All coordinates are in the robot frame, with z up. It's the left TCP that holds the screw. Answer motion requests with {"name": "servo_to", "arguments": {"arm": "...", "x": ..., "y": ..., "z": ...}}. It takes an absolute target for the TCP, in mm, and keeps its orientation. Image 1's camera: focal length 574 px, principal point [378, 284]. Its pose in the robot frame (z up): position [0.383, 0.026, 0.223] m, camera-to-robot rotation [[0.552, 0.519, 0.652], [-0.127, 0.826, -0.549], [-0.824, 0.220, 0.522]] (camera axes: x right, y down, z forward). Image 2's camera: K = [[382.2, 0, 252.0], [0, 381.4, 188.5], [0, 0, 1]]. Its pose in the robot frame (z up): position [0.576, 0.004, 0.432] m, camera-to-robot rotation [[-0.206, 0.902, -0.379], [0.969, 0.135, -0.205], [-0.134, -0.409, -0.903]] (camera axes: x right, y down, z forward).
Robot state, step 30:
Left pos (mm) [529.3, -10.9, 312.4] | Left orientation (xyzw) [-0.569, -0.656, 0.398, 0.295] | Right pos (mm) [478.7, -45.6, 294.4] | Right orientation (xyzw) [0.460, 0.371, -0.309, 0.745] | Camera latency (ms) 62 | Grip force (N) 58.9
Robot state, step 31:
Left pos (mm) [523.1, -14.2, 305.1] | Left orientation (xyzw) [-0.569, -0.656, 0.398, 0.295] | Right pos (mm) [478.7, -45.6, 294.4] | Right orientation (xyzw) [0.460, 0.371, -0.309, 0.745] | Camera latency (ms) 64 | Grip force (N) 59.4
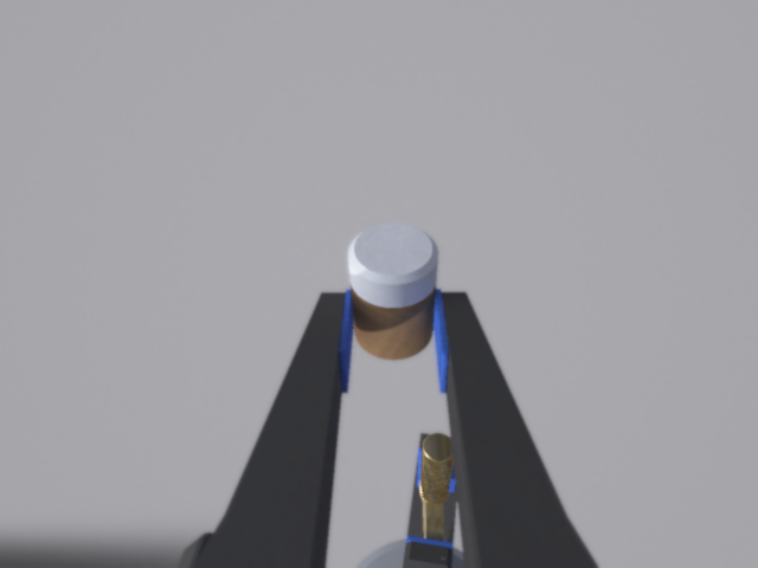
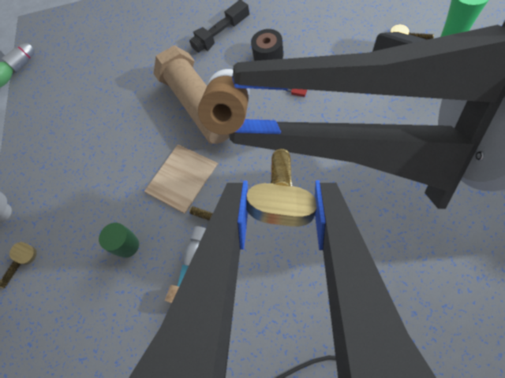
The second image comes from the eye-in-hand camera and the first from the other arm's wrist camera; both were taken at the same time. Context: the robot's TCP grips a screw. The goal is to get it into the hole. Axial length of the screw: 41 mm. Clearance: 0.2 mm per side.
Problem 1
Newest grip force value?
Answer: 59.4 N

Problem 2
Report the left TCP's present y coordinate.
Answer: -14.2 mm

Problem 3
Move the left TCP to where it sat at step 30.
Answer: {"name": "servo_to", "arguments": {"arm": "left", "x": 529.3, "y": -10.9, "z": 312.4}}

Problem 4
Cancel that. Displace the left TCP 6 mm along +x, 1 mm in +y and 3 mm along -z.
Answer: {"name": "servo_to", "arguments": {"arm": "left", "x": 529.1, "y": -13.2, "z": 302.1}}

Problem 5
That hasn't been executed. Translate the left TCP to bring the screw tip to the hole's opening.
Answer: {"name": "servo_to", "arguments": {"arm": "left", "x": 510.4, "y": -41.5, "z": 313.6}}
